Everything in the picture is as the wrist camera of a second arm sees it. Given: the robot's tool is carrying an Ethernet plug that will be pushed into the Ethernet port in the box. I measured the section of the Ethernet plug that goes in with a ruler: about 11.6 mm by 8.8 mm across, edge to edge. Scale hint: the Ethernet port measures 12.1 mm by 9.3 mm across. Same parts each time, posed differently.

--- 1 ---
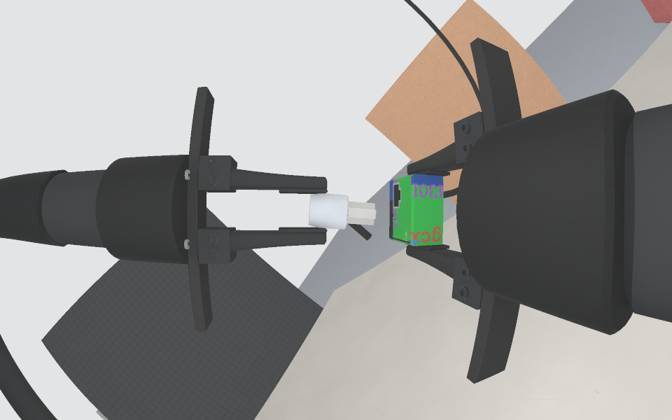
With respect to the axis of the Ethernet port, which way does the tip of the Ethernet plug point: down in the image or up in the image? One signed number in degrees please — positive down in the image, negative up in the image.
3
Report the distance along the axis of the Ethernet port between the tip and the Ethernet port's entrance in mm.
13.1 mm

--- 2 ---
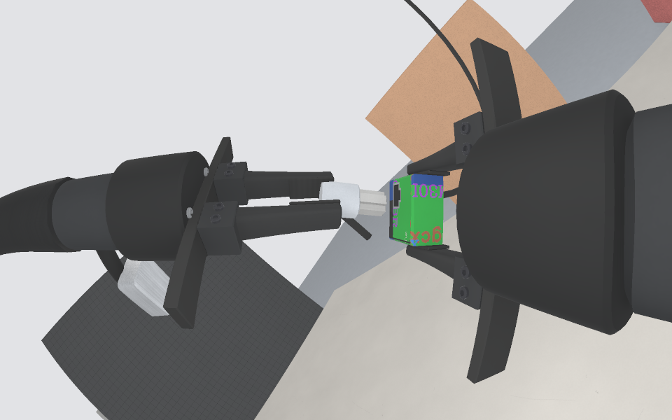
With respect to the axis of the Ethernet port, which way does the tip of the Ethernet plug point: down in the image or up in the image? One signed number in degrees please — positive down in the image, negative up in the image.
5
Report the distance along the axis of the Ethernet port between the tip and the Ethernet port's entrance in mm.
7.7 mm

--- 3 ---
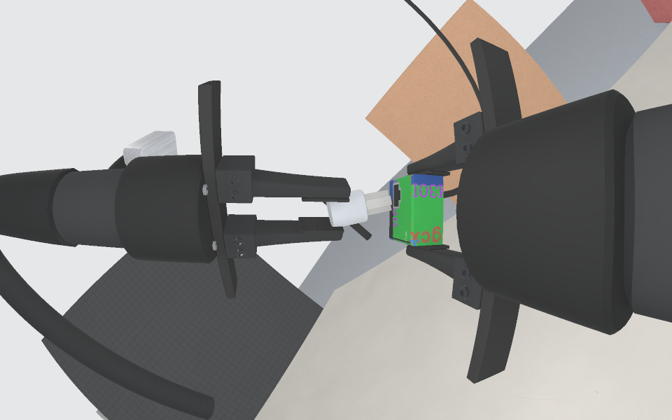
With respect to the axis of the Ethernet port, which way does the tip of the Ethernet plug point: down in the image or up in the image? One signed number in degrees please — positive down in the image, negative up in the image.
-12
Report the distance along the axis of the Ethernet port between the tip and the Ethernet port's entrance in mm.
2.6 mm
